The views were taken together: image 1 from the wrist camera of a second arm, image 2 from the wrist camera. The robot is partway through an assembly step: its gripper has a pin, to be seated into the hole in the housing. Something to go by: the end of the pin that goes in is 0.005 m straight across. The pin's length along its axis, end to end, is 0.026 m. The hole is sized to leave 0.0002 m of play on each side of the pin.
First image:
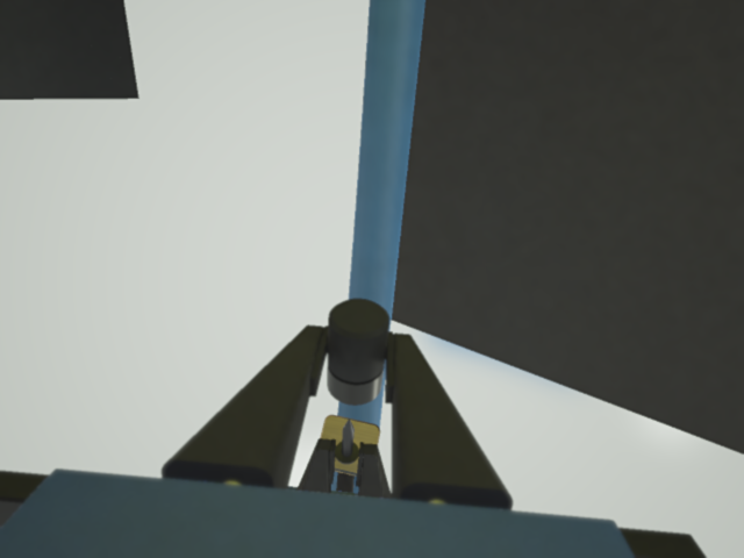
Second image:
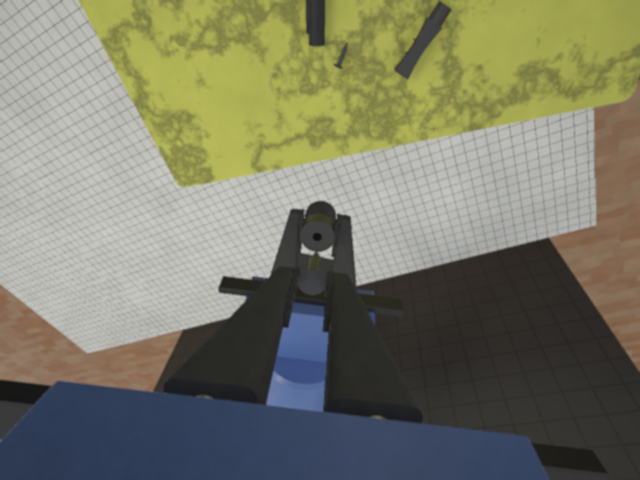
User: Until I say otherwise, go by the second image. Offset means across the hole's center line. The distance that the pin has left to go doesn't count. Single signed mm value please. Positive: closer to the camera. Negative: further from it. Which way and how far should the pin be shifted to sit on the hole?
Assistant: -11.2
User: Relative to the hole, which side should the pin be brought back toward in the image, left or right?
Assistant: Left
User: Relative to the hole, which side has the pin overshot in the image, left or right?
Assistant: Right
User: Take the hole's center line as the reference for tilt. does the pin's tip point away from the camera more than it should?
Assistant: yes
